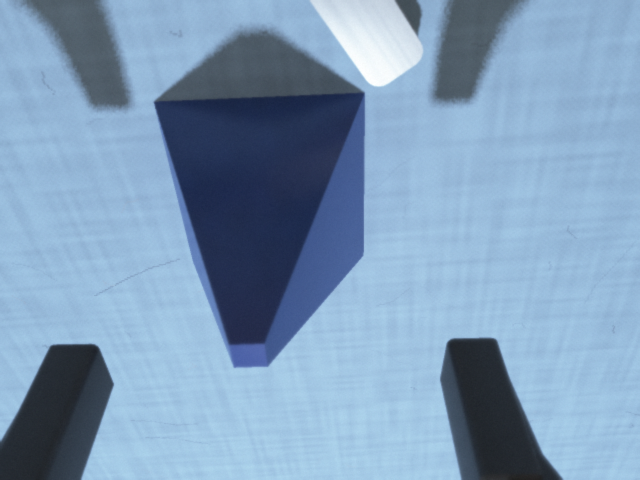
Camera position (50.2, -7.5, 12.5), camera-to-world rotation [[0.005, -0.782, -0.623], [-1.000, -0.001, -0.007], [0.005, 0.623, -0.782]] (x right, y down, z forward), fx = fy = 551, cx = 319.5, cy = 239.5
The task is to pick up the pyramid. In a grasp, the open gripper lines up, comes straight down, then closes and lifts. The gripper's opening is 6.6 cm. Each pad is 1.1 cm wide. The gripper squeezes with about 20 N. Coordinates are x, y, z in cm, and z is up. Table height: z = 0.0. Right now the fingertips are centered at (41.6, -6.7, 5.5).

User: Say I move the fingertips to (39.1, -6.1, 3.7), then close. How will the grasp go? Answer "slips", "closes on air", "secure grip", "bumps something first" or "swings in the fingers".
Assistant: closes on air

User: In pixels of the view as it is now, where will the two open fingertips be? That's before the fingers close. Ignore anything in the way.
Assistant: (130, 369) and (393, 365)

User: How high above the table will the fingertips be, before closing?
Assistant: 3.7 cm
